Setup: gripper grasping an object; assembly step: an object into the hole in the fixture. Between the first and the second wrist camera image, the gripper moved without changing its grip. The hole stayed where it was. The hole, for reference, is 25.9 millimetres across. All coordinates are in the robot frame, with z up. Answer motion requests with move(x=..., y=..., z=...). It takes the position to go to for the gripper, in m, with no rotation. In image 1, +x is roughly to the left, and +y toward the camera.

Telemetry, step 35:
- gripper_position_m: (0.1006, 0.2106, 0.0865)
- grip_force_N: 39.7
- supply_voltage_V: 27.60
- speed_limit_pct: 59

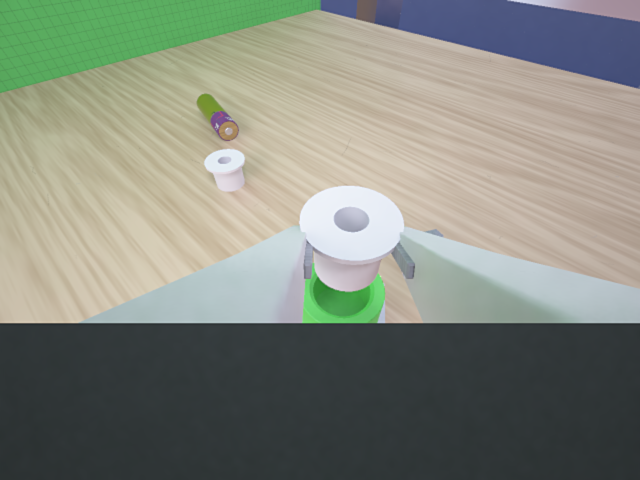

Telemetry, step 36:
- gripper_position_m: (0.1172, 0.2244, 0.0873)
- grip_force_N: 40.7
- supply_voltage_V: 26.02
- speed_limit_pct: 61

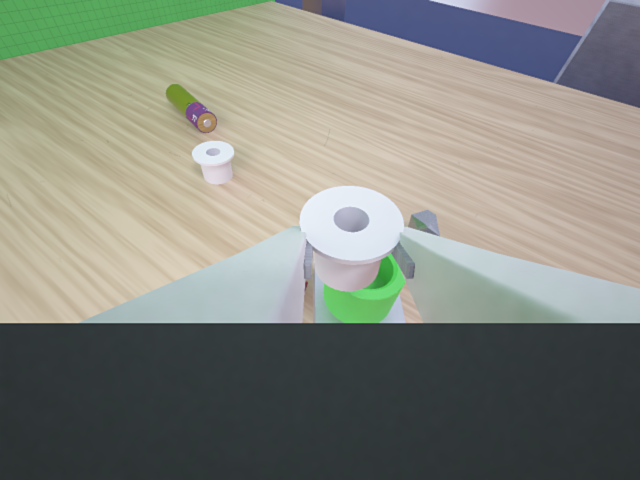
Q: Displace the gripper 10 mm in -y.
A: move(x=0.1172, y=0.2144, z=0.0873)
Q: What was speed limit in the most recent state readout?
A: 61%
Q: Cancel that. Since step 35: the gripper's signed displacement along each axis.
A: (0.0166, 0.0138, 0.0008)
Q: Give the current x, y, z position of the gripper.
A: (0.1172, 0.2244, 0.0873)
